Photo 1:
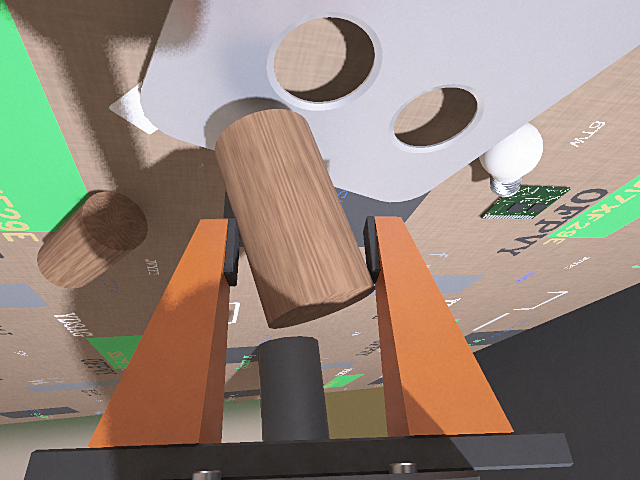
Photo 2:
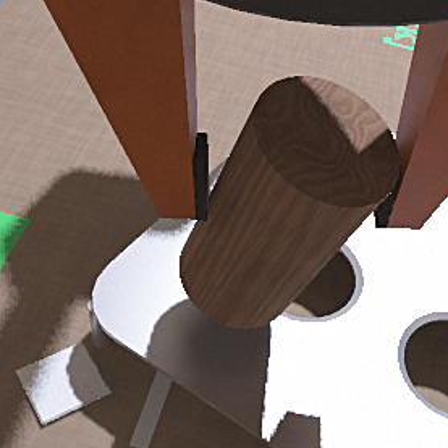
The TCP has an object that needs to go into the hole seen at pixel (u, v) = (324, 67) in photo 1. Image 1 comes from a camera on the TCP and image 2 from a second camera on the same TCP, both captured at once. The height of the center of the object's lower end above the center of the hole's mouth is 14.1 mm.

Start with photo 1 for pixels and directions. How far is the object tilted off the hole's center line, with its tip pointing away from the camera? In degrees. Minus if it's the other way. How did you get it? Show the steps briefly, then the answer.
If it were straight, the object would be seen about 49° from end-on
It's seen about 56° from end-on
Its back end leans 56 - 49 = 7° farther from the camera, so its tip points closer to the camera
So: -7
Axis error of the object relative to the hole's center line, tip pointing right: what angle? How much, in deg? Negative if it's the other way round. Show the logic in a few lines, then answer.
Tip at (263, 142)
50 mm back along its center line: (320, 301)
If it were straight, that would be at (275, 305)
The difference has a component of 43.7 px right
At about 4.05 px/mm, that's 43.7 / 4.05 = 10.8 mm
Its back end leans asin(10.8 / 50) = 12° that way, so its tip points left
So: -12
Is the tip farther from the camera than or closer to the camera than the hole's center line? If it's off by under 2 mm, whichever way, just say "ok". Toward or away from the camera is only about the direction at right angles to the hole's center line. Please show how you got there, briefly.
Photo 1: tip at (263, 142), hole at (324, 67)
Photo 2: tip at (237, 274), hole at (305, 271)
Let g be the gap along the axis, d the offset away from photo 1's camera, and s the offset to the right in photo 1
s ≈ -20.4 mm
In photo 1 it looks 16.5 mm out along the axis: 0.65 g + 0.76 d + 0.1 s = 16.5
In photo 2 it looks -5.2 mm out along the axis: 0.63 g - 0.74 d + 0.25 s = -5.2
Solving: g = 14.2 mm, d = 12.2 mm
So: farther
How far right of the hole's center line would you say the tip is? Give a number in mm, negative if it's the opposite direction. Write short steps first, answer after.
Tip at (263, 142), hole at (324, 67)
Gap along the axis ≈ 14.1 mm
Pushed straight in, it lands at (260, 107)
Its miss has a component of 68.6 px left
Scale that way ≈ 3.36 px/mm
Offset = 68.6 / 3.36 = 20.4 mm
So: -20.4
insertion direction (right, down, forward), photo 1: [-0.12, -0.88, 0.45]
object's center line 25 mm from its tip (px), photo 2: (274, 219)
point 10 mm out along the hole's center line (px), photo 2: (311, 248)
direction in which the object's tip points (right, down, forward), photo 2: [-0.37, 0.45, 0.81]
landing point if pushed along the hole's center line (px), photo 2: (231, 306)
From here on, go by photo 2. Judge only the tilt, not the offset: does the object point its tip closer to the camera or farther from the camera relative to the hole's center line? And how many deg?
5 degrees farther
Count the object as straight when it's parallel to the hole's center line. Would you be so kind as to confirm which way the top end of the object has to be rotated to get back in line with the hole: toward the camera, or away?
Away
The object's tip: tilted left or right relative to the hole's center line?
left
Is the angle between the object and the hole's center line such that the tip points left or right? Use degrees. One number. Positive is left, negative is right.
+14
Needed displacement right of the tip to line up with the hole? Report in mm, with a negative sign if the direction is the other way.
+16.8
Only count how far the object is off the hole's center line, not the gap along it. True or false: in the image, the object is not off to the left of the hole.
False
